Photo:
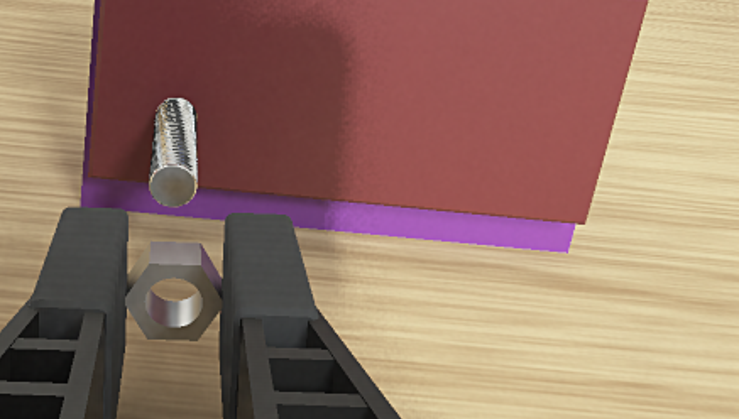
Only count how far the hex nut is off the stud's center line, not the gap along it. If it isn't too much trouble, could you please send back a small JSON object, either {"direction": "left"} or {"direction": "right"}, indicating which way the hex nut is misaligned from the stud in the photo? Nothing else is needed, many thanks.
{"direction": "right"}
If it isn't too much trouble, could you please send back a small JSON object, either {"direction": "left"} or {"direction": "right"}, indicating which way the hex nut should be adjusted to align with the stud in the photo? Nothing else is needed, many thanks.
{"direction": "left"}
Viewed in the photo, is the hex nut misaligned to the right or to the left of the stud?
Right
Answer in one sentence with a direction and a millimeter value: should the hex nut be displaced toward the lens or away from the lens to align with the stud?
It should be displaced 7 mm toward the lens.
